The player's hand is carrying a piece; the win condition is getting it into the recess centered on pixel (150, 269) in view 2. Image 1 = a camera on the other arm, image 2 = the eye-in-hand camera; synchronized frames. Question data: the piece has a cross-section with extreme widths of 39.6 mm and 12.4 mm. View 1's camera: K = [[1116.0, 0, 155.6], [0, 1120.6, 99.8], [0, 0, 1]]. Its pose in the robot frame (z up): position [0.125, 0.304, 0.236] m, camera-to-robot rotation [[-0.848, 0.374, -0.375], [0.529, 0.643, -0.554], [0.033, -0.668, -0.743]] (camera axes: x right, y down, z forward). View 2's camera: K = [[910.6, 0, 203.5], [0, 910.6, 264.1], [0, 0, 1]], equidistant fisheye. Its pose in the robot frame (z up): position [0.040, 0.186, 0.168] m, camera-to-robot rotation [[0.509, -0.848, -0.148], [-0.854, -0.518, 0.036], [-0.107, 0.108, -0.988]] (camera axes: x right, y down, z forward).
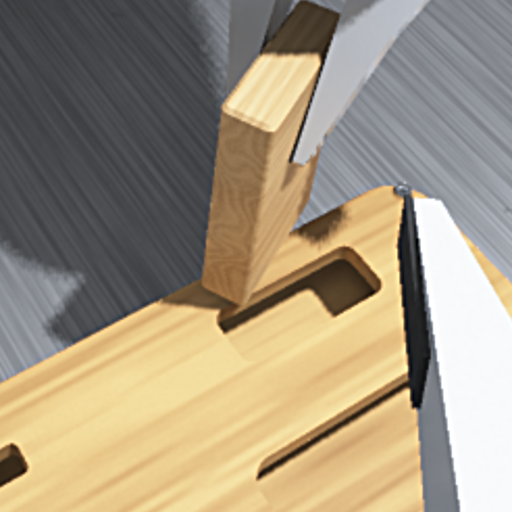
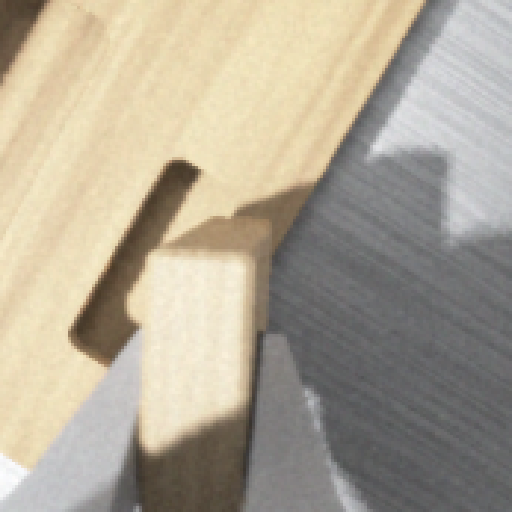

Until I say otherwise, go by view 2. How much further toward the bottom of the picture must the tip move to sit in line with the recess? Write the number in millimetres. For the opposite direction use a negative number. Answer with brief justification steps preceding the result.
Tip at (234, 321), recess at (150, 269)
Gap along the axis ≈ 2.7 mm
Pushed straight in, it lands at (235, 319)
Its miss has a component of 48.8 px toward the bottom of the picture
Scale that way ≈ 5.15 px/mm
Offset = 48.8 / 5.15 = 9.5 mm
Answer: -9.5

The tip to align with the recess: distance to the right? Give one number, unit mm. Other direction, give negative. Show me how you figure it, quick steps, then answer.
Tip at (234, 321), recess at (150, 269)
Gap along the axis ≈ 2.7 mm
Pushed straight in, it lands at (235, 319)
Its miss has a component of 84.8 px to the right
Scale that way ≈ 5.17 px/mm
Offset = 84.8 / 5.17 = 16.4 mm
Answer: -16.4

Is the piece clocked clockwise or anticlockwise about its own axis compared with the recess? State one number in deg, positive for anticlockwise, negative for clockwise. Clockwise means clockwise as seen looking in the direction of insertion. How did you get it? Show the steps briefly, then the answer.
Across its tip, its midline runs from (207, 320) to (262, 323)
Matched to the recess, that would run from (210, 307) to (258, 336)
So it's rolled about 28° anticlockwise
Answer: 28
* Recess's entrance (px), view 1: (300, 301)
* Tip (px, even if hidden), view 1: (256, 241)
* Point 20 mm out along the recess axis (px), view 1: (311, 256)
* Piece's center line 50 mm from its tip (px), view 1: (279, 113)
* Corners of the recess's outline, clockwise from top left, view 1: (210, 316), (348, 241), (387, 287), (248, 366)
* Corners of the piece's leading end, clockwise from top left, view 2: (211, 221), (267, 224), (256, 419), (202, 415)
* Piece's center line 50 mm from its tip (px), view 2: (207, 384)
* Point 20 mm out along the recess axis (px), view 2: (131, 282)
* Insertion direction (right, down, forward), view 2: [0.11, -0.11, 0.99]
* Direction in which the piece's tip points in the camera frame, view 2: [0.11, -0.11, 0.99]
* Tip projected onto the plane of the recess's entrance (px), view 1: (255, 247)

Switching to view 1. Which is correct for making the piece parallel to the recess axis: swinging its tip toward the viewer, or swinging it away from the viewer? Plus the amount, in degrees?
0°

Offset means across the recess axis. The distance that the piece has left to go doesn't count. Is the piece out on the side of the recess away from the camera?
Yes

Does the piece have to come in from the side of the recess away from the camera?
Yes

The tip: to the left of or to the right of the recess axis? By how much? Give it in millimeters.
Left, 13.8 mm
